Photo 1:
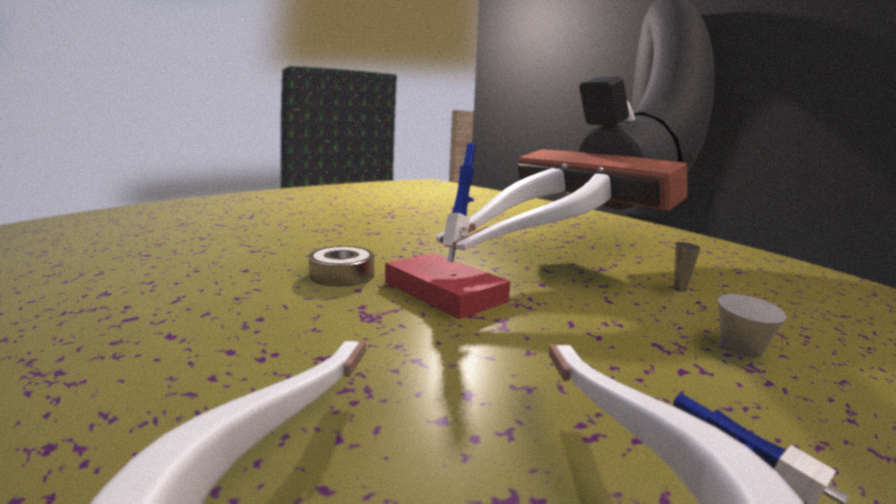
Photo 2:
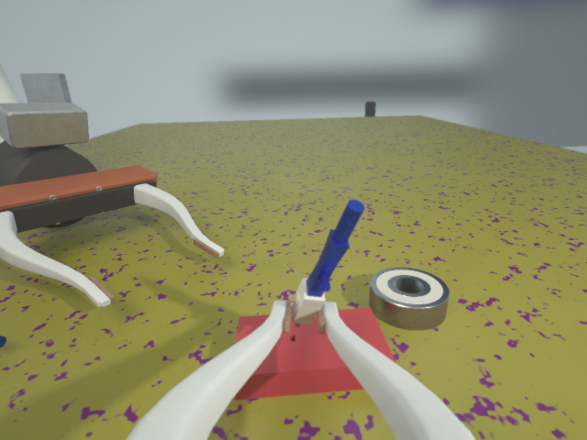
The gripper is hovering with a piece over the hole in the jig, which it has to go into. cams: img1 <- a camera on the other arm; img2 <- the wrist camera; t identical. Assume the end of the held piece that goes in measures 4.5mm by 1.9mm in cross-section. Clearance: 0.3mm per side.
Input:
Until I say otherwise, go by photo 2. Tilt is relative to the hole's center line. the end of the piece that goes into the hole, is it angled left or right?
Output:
left

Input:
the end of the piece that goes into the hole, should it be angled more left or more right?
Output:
right

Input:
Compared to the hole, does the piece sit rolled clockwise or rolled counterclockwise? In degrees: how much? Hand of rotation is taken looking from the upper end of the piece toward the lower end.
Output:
Hard to tell from this view: somewhere between 3° clockwise and 33° counterclockwise. I'd look again from closer, or from another side.

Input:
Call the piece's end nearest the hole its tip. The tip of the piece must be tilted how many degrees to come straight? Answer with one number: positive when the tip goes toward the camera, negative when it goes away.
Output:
+23°

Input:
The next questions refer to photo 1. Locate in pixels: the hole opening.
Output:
(453, 275)

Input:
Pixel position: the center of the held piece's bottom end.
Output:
(450, 261)

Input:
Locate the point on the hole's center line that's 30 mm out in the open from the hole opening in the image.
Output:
(456, 225)

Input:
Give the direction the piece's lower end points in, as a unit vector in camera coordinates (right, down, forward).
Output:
[-0.17, 0.97, -0.19]

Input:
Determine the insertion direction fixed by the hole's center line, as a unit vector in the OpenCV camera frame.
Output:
[-0.05, 0.96, 0.27]

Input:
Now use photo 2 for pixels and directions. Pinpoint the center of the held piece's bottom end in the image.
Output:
(296, 323)

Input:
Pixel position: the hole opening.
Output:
(292, 338)

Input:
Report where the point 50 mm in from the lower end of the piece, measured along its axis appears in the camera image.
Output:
(330, 255)

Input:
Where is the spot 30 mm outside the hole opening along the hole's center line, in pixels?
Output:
(290, 282)

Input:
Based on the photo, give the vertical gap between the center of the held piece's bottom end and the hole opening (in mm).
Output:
7.8 mm

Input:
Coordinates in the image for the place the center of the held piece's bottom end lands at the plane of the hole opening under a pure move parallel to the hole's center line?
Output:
(296, 336)

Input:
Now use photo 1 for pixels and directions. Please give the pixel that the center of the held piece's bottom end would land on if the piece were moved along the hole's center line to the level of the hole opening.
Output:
(450, 274)
